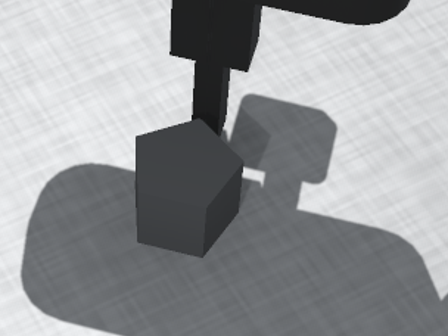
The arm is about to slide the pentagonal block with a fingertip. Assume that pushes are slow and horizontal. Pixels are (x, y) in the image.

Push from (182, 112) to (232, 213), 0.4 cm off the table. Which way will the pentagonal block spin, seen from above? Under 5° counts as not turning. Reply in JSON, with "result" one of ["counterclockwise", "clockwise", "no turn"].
{"result": "clockwise"}
